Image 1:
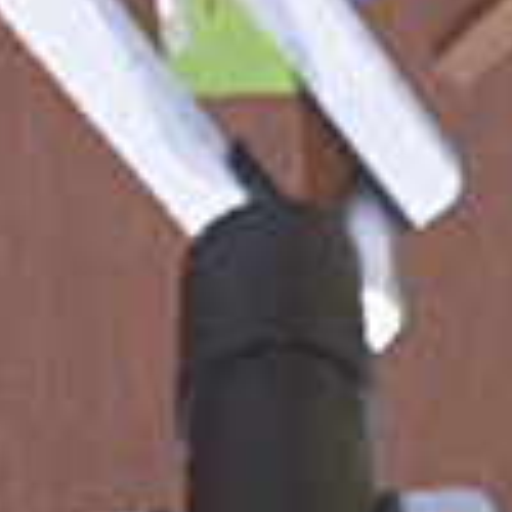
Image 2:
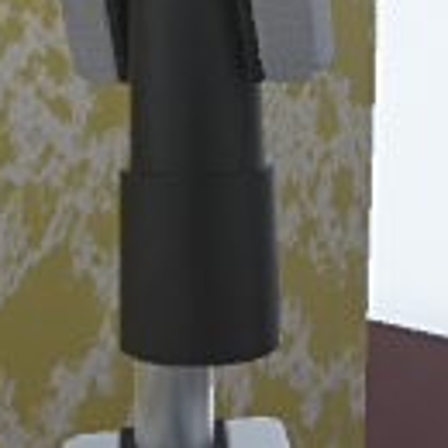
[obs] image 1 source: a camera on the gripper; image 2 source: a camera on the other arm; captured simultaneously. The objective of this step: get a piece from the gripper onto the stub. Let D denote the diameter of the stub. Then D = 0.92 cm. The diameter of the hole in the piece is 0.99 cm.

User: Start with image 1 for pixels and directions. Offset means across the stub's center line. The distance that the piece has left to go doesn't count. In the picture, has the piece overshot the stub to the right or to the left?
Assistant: It has overshot to the left.
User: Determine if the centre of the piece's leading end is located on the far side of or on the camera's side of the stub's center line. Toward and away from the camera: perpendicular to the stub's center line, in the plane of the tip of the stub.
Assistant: Camera's side
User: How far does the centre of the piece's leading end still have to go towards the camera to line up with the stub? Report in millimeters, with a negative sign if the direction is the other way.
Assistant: -7.1
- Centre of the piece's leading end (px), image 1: (271, 273)
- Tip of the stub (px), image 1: (357, 323)
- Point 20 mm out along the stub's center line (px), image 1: (376, 497)
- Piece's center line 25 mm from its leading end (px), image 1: (280, 493)
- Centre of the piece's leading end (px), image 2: (200, 344)
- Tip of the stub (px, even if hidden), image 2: (173, 323)
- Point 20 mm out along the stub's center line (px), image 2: (171, 147)
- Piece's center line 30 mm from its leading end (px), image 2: (195, 63)
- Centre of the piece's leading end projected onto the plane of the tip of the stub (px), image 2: (200, 345)
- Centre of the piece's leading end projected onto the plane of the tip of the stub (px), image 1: (271, 272)
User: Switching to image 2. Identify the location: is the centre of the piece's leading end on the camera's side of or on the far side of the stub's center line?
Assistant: Camera's side
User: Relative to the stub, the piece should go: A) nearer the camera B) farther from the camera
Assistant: B
